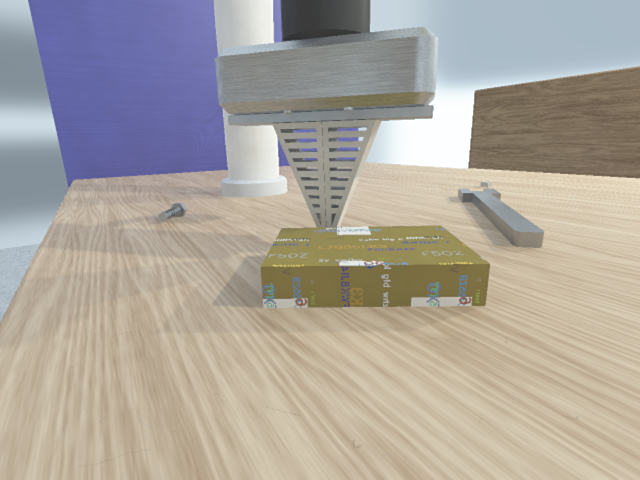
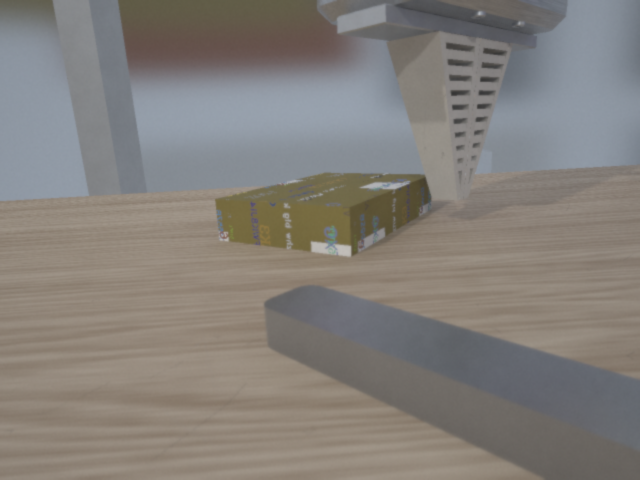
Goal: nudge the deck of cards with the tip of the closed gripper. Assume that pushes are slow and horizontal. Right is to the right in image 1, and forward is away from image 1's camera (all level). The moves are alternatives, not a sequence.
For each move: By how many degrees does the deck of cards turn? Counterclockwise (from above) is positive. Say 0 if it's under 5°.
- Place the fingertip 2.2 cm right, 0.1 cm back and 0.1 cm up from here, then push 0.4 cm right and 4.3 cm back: -19
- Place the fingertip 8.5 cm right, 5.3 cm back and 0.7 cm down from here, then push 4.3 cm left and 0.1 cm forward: 0
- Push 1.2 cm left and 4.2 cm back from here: 28
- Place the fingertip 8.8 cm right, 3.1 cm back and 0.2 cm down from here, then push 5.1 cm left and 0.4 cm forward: 18
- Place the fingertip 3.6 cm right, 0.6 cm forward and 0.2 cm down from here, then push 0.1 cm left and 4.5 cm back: -20
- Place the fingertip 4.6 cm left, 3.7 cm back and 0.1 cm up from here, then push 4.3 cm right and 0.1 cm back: -15
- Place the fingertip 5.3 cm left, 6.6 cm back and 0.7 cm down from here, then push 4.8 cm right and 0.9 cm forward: 0
